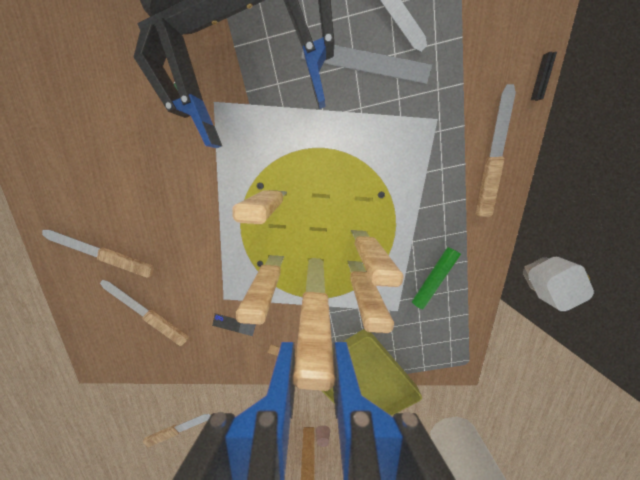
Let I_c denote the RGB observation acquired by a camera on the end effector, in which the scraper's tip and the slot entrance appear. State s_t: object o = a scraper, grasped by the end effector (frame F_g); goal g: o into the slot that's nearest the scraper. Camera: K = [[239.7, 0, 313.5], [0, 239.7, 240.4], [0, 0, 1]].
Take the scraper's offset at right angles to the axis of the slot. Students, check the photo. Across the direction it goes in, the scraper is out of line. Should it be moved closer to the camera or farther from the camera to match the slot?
Farther

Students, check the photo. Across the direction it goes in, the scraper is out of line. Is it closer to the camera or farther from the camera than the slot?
Closer

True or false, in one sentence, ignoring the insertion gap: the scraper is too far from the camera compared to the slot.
False, it is not too far from the camera.
